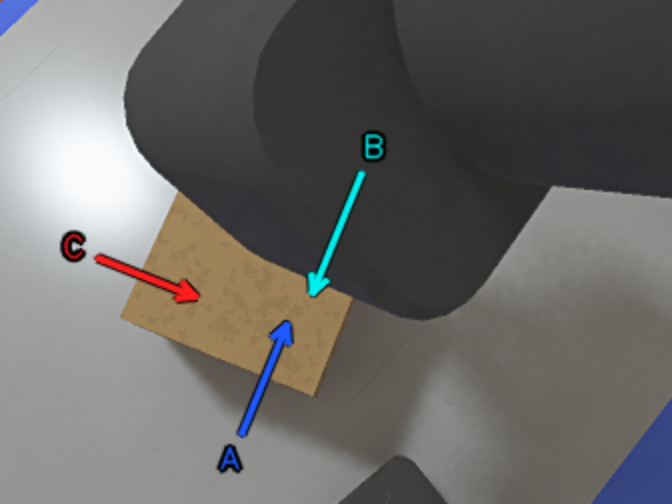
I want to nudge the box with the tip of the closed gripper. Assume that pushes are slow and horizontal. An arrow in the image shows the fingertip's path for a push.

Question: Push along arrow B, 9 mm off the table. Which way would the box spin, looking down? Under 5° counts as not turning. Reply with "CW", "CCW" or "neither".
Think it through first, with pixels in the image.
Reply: The push goes from [361, 173] to [312, 292].
In the image, it goes mostly down.
The center of mass is at [258, 291]. Projected to the push's height, it's at [264, 300].
The push's line passes right of the center of mass.
Pushing down, right of the center of mass, turns it clockwise.
Answer: CW
